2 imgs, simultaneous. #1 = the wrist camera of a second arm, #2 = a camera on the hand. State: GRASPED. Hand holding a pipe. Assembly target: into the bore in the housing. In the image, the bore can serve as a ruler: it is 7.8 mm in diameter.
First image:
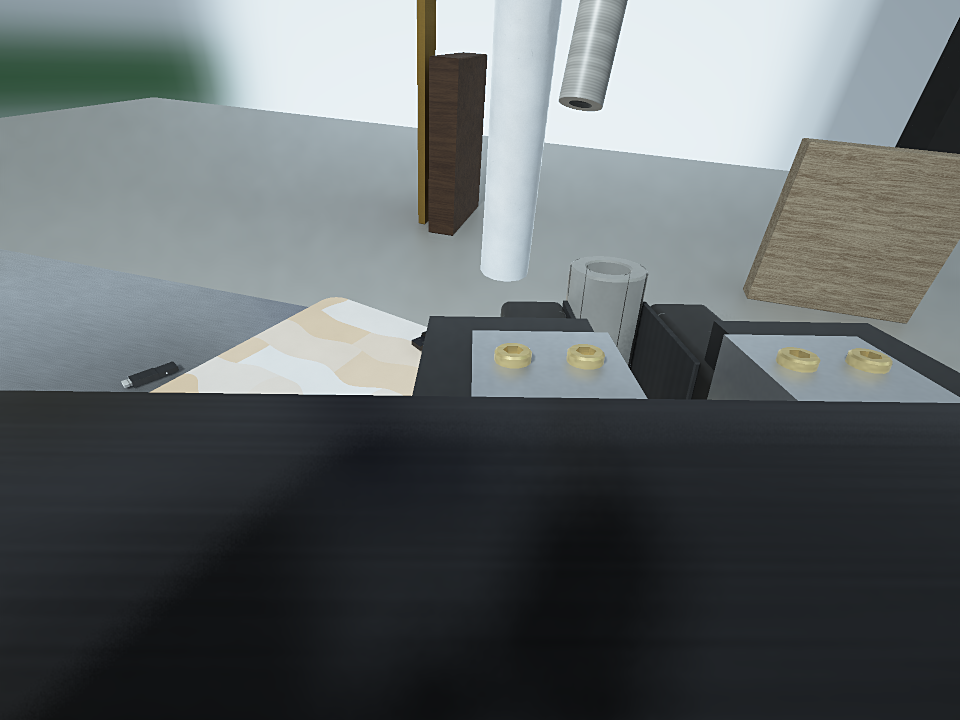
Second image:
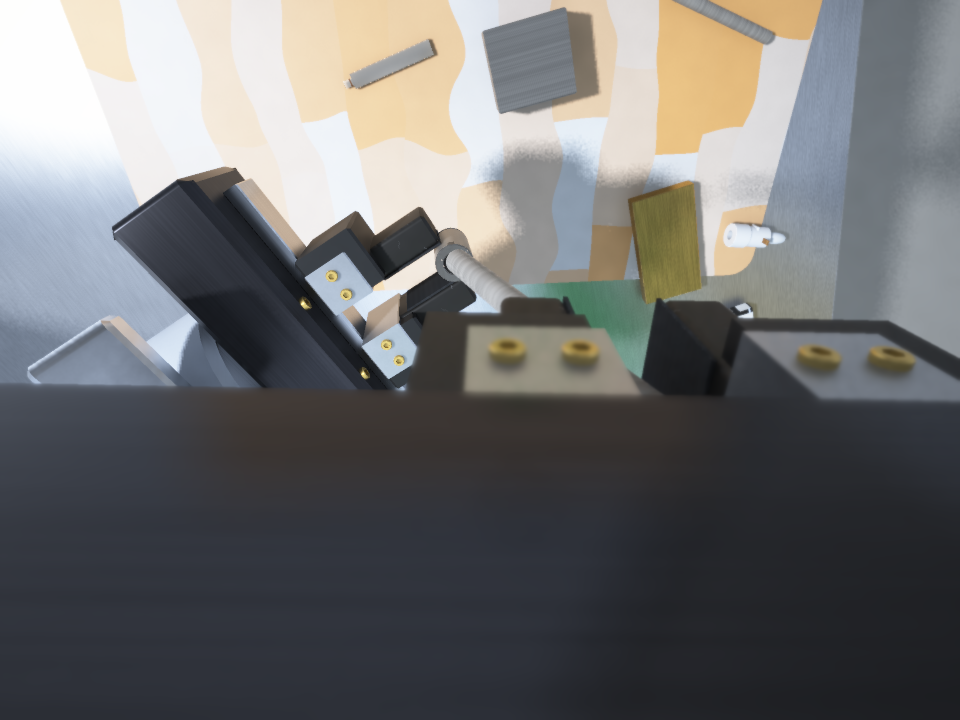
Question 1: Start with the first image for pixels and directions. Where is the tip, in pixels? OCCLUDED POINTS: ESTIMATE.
[580, 104]
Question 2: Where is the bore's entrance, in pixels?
[608, 267]
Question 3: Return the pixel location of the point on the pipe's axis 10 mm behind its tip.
[595, 36]
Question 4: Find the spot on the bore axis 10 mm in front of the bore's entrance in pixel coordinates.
[617, 210]
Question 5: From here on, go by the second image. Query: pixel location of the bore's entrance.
[454, 263]
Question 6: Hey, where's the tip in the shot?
[457, 261]
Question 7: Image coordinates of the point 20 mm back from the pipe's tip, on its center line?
[484, 282]
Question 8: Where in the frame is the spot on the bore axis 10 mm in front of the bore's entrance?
[456, 272]
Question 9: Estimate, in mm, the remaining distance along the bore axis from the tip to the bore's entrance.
26 mm
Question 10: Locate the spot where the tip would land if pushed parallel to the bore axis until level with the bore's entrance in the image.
[452, 239]
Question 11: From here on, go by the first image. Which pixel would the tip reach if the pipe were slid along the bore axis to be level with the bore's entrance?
[563, 259]
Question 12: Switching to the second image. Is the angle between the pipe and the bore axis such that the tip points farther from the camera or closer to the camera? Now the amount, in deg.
4 deg closer
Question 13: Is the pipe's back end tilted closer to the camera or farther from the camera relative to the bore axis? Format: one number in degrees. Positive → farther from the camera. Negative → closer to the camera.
+4
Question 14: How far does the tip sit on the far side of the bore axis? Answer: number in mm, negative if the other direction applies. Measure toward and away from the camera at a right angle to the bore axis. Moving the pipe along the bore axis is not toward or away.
-9
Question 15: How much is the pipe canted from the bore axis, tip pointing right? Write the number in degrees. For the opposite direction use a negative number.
-17
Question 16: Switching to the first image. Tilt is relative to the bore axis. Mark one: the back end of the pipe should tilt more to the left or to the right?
left
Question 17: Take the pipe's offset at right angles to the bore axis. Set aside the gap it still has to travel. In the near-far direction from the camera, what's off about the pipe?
It's too far from the camera.
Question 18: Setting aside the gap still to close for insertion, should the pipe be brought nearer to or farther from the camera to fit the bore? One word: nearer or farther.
nearer
